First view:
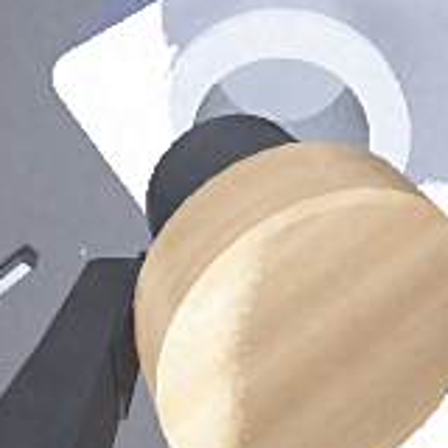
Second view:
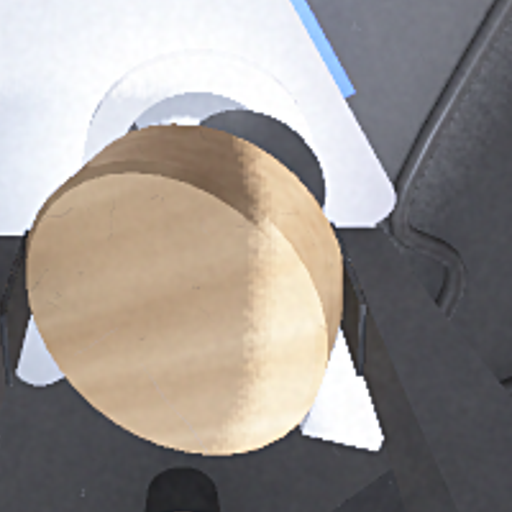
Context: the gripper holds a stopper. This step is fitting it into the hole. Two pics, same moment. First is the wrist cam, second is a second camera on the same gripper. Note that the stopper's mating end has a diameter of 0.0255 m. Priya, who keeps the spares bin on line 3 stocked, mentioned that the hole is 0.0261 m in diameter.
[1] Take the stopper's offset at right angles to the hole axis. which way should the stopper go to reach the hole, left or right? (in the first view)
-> right
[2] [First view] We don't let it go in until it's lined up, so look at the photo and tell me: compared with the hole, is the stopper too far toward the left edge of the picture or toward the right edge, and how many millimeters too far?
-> Toward the left edge, 6.9 mm
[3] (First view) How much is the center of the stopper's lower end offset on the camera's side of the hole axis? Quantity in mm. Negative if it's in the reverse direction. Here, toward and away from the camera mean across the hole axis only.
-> -3.2
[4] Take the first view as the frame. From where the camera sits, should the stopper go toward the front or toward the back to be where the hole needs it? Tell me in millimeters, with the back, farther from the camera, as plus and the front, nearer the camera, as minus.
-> -3.2 mm
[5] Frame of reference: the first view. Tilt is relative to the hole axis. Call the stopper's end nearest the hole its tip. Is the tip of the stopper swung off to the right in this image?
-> No.
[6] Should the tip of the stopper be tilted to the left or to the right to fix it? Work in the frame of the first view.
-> The tip should be tilted to the right.
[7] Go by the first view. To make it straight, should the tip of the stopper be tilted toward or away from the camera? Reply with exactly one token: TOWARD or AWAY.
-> TOWARD
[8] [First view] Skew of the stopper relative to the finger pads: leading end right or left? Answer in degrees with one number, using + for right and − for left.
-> -22
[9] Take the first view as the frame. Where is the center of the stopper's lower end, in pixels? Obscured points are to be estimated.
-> (227, 191)
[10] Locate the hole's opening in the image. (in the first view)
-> (280, 140)
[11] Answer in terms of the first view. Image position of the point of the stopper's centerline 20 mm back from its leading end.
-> (282, 274)
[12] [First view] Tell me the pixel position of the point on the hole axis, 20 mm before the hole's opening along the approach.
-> (278, 214)
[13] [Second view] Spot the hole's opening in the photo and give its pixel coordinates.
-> (198, 167)
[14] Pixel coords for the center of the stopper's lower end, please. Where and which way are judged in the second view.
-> (249, 181)
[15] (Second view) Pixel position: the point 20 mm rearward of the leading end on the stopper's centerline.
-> (203, 250)
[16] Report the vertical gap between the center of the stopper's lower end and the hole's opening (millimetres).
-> 10.1
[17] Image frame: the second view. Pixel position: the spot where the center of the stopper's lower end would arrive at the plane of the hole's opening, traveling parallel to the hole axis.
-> (242, 153)
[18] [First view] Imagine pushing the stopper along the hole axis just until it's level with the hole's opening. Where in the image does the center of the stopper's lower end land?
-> (232, 155)
